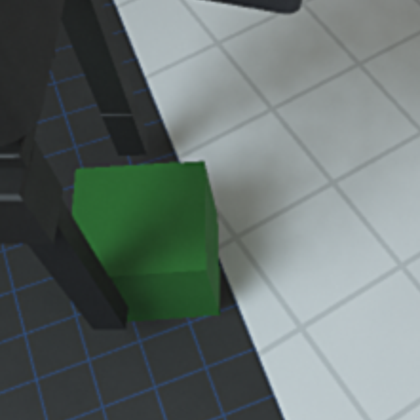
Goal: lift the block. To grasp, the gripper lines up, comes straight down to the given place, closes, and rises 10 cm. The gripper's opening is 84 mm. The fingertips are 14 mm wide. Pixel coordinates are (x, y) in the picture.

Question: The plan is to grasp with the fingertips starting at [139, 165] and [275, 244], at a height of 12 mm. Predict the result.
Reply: It slips out as the fingers close.
